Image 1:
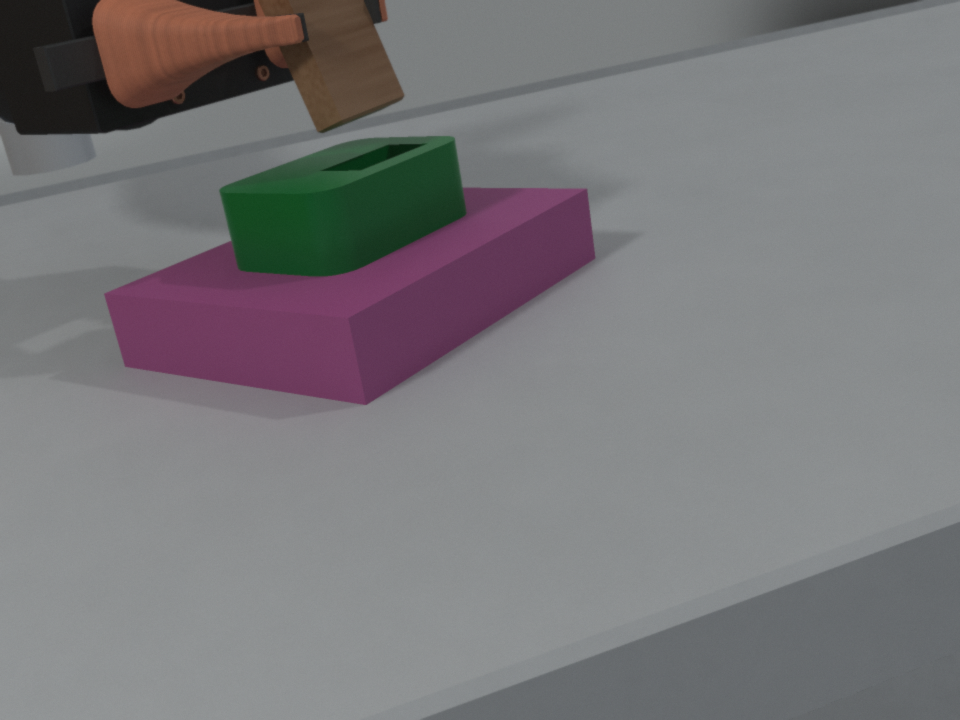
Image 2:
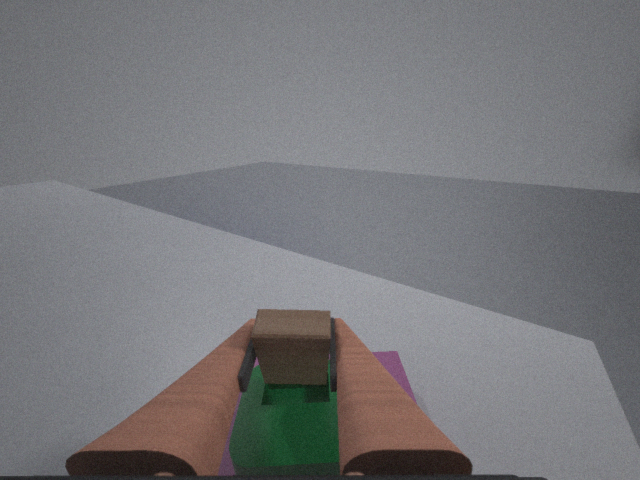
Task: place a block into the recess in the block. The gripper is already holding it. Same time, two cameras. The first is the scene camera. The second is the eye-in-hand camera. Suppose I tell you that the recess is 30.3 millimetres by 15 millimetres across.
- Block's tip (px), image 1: (363, 116)
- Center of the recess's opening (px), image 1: (375, 156)
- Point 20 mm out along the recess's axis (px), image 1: (361, 85)
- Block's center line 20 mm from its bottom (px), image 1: (333, 48)
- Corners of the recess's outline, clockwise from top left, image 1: (319, 170), (388, 144), (427, 143), (360, 170)
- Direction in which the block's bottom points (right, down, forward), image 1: [0.40, 0.90, 0.19]
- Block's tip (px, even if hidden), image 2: (296, 371)
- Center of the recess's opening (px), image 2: (296, 387)
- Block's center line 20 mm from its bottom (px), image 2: (294, 350)
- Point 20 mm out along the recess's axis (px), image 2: (294, 356)
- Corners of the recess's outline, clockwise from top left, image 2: (266, 374), (328, 371), (330, 401), (261, 405)
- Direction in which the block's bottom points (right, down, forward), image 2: [-0.03, 0.77, 0.64]
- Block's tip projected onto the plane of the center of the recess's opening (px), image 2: (298, 389)
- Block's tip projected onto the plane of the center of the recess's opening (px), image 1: (370, 157)

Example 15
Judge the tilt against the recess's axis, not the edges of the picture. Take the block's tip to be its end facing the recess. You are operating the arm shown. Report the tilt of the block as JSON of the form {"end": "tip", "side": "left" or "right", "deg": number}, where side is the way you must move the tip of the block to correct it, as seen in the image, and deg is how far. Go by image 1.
{"end": "tip", "side": "left", "deg": 14}

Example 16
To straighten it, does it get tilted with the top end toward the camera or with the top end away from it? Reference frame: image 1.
Top toward

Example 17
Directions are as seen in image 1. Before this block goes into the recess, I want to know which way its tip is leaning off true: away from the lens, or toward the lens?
Toward the lens

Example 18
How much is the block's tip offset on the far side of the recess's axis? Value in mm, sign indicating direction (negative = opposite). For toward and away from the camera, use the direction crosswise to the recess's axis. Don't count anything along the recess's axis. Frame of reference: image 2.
-1

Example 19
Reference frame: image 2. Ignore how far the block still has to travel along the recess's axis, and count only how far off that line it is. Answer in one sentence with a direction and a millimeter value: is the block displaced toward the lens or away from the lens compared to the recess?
It is displaced 1 mm toward the lens.
